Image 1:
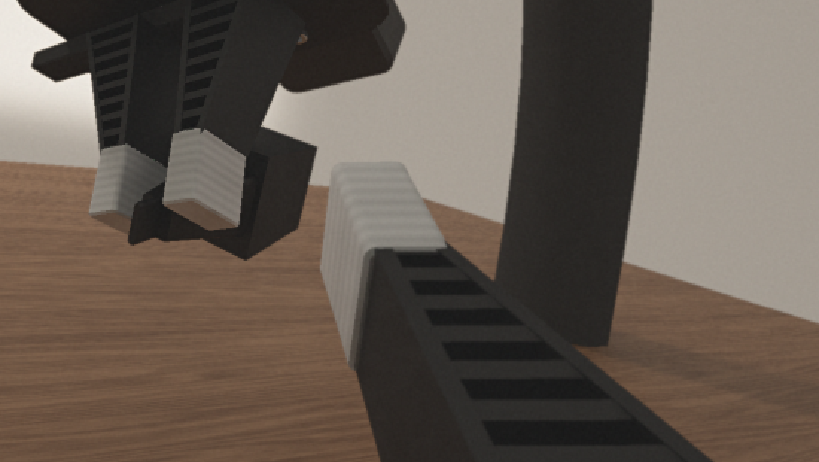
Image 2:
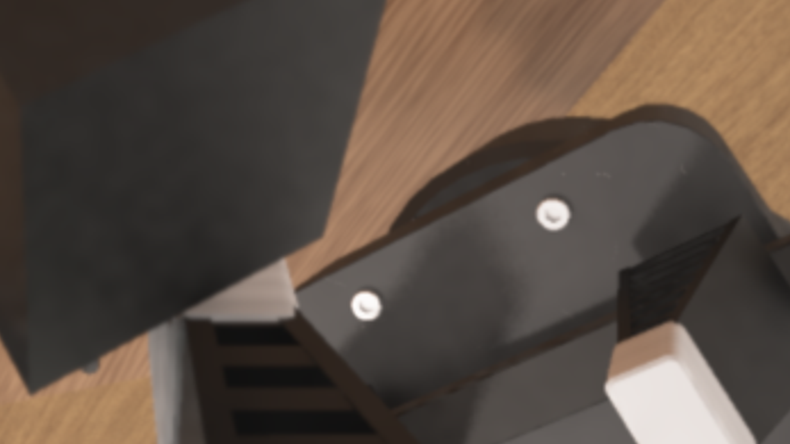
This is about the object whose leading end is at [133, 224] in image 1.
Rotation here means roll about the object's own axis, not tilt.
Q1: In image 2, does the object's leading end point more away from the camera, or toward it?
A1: away

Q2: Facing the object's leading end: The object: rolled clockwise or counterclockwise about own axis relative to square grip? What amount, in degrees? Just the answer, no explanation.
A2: clockwise, 29°

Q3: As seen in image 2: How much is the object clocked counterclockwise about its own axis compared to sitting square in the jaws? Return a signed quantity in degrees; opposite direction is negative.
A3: +29
